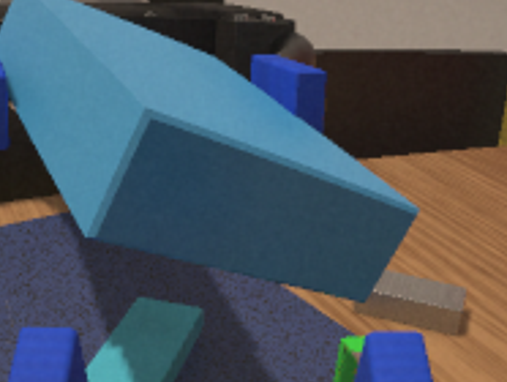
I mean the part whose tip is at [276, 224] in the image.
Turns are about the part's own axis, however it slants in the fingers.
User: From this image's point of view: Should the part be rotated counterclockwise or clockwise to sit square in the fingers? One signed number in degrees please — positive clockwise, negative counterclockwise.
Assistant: -23

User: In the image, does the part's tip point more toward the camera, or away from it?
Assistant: Toward

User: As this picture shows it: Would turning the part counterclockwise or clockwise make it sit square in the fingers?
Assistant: Counterclockwise

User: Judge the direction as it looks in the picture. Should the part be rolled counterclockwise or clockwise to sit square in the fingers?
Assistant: Counterclockwise

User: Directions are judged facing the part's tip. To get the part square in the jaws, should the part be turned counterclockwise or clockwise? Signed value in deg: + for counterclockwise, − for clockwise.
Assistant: 23
